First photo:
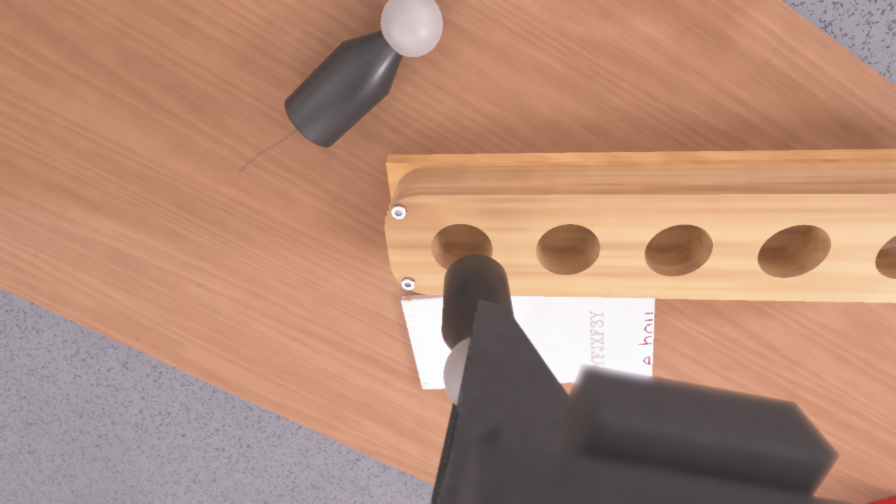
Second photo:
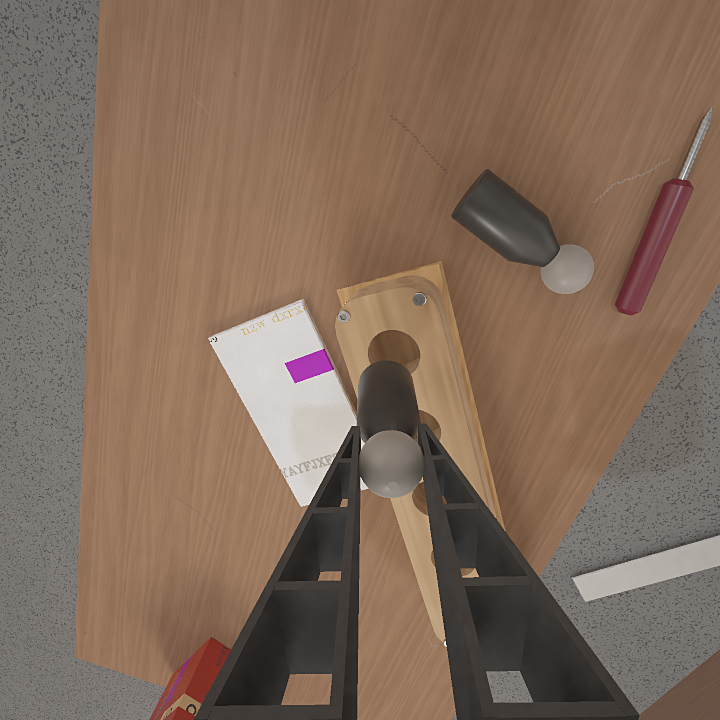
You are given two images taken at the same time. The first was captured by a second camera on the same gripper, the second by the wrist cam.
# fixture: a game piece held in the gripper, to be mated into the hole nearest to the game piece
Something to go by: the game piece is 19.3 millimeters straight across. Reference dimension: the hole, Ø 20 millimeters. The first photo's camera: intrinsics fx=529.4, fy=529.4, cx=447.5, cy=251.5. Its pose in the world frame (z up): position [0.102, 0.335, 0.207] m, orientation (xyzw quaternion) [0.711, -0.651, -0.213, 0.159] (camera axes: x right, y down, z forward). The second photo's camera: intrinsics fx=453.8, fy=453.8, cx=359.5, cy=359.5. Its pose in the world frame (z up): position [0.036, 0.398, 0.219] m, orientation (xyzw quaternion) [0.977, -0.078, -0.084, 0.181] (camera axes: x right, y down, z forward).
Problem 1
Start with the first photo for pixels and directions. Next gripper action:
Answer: Swing the game piece's tail end 3 degrees left and 12 degrees away from the camera, pivoting on its leading end. Move the game piece 5.3 mm left and 1.2 mm toward the camera. Then slide it straight in.
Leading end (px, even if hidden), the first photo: [475, 282]
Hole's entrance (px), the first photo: [461, 249]
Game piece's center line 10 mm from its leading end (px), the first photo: [476, 299]
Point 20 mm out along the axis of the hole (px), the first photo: [457, 290]
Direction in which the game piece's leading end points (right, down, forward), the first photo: [0.02, -0.42, 0.91]
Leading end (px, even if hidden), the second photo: [385, 384]
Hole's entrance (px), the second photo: [393, 355]
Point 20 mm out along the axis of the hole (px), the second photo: [383, 377]
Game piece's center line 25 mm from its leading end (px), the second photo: [388, 423]
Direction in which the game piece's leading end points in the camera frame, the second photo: [0.02, -0.42, 0.91]
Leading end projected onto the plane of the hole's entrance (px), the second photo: [392, 368]
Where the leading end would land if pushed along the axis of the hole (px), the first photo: [477, 254]
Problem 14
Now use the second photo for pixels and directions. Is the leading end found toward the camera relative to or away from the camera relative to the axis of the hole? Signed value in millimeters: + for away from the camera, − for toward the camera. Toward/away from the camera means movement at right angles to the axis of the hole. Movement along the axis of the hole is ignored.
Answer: 5.1
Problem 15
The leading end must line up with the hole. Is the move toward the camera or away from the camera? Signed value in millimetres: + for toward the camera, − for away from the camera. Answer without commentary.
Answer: 5.1
